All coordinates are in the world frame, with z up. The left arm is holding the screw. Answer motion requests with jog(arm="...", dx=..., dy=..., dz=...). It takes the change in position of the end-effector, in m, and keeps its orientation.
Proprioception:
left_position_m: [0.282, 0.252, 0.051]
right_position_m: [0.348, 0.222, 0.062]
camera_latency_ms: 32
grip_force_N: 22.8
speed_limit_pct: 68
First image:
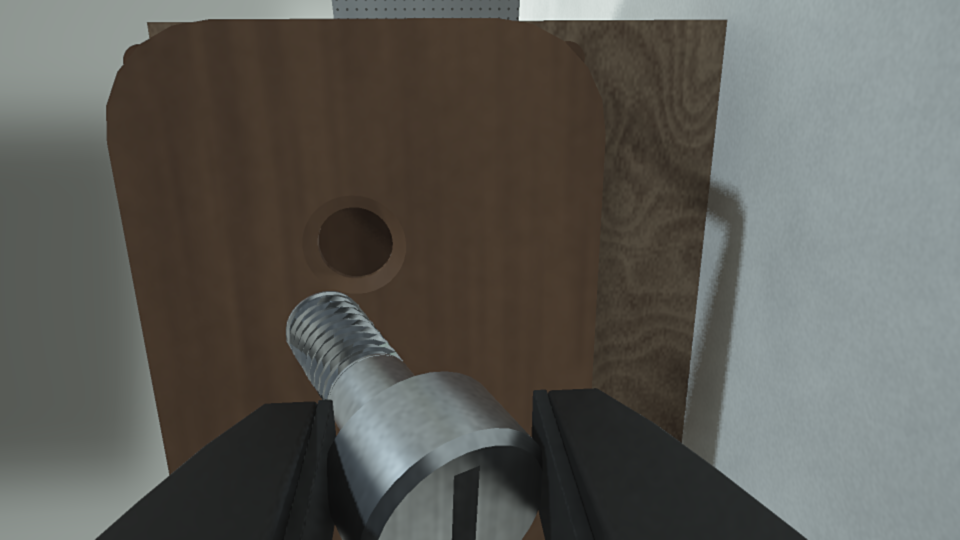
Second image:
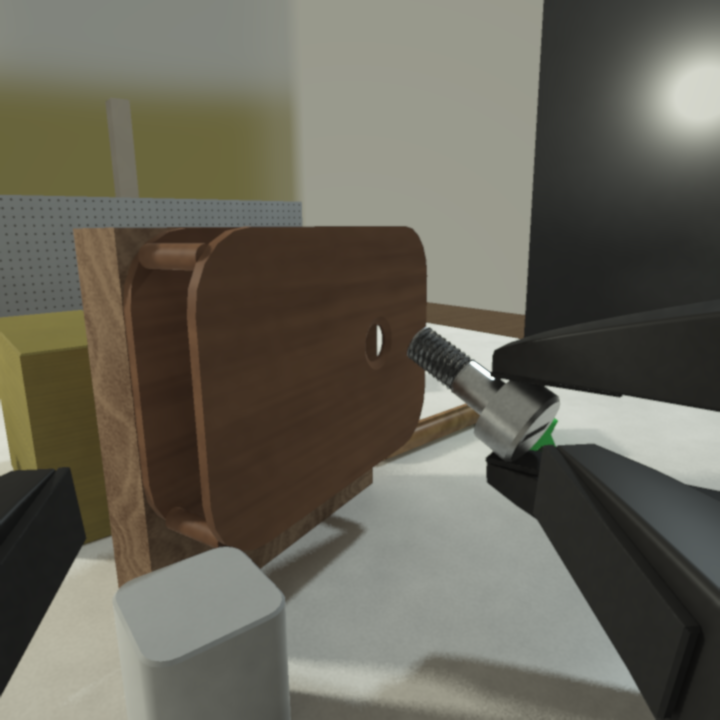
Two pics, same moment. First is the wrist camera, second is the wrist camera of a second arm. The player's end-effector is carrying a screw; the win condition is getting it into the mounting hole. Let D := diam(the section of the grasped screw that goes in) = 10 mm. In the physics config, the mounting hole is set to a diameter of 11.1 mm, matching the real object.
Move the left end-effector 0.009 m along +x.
jog(arm="left", dx=0.009, dy=0.000, dz=0.000)
